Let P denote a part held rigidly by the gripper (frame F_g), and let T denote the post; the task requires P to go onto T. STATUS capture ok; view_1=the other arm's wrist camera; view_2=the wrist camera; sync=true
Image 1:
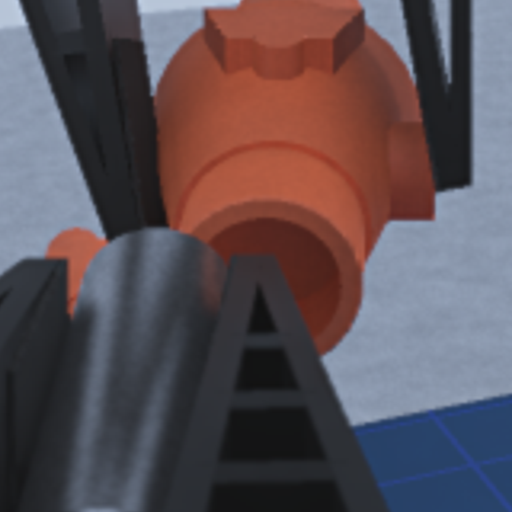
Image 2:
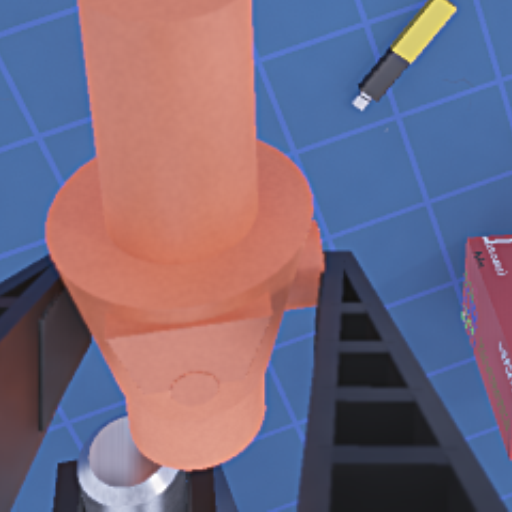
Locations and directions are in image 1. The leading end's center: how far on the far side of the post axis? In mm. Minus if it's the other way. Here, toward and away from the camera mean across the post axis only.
1.1
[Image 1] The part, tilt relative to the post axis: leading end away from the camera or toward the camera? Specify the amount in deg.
Toward, 5°
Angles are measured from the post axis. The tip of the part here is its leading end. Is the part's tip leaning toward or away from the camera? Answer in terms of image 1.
It's leaning toward the camera.
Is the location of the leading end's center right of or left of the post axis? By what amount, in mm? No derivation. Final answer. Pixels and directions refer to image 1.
Right, 11.6 mm
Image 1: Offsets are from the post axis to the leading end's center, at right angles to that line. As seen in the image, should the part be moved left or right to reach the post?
Left
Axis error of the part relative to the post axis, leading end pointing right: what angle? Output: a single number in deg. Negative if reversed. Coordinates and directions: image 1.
-1
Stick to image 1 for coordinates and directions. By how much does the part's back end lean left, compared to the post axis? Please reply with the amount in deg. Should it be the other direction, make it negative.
-1
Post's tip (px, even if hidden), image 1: [160, 284]
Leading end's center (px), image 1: [265, 287]
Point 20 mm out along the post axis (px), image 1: [179, 189]
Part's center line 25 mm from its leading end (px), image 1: [278, 188]
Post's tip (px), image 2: [129, 450]
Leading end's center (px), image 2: [197, 411]
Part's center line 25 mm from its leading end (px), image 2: [189, 302]
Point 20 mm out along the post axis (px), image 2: [116, 375]
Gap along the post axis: 3.3 mm
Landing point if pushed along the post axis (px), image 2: [199, 423]
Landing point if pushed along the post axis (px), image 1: [264, 304]
